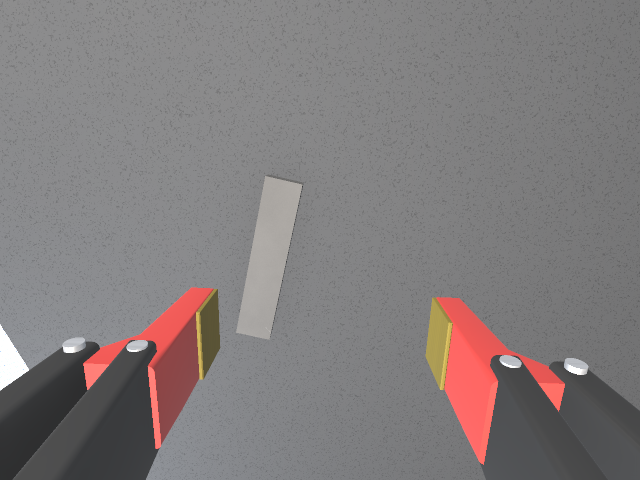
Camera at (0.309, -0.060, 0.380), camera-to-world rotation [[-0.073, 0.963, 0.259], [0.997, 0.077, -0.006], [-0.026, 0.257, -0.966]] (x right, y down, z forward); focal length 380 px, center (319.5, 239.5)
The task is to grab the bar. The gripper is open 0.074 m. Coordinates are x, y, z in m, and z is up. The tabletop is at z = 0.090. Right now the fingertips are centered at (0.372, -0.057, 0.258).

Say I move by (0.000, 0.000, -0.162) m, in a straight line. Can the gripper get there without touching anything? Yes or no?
No

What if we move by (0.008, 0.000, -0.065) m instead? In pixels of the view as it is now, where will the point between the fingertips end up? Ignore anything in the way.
(324, 279)

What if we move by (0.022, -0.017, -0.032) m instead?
(282, 330)
